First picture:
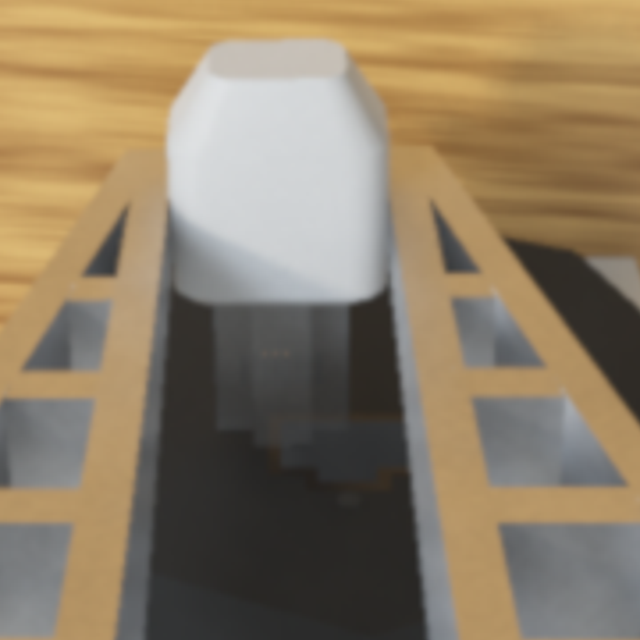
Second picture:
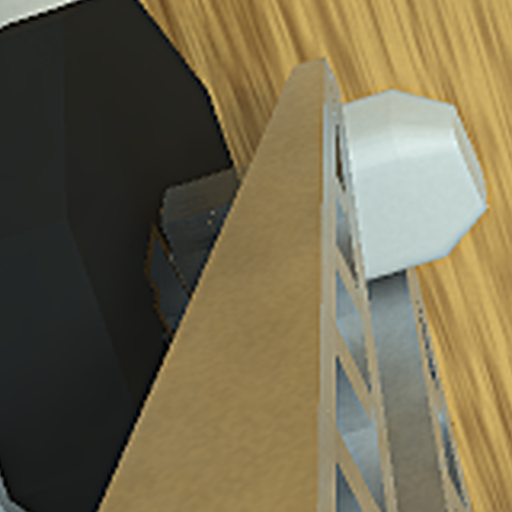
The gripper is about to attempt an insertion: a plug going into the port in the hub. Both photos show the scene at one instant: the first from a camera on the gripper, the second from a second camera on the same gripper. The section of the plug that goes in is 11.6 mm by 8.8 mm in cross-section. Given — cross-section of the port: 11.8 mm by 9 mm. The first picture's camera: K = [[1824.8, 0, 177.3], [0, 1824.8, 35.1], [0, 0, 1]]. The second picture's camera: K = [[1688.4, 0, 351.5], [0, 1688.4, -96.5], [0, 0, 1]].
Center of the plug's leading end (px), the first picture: (282,410)
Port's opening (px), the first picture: (346,444)
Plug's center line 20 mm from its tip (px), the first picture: (279,217)
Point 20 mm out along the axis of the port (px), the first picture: (346,254)
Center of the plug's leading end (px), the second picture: (181,245)
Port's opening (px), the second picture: (173,292)
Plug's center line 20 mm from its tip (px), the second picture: (343,195)
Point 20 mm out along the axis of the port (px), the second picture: (332,243)
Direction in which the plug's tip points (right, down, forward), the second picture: [-0.93, 0.32, 0.17]
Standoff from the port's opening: 3.6 mm
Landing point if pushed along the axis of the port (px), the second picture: (153,254)
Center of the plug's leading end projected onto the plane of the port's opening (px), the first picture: (282,443)

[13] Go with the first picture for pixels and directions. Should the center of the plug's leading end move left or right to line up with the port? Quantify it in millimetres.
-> 5.8 mm right

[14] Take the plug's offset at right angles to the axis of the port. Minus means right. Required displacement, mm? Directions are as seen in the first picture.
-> -5.8 mm

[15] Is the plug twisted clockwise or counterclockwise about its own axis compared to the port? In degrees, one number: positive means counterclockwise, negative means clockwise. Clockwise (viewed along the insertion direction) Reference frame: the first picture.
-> 0

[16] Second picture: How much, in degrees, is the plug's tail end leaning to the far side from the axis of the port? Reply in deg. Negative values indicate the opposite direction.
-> 0
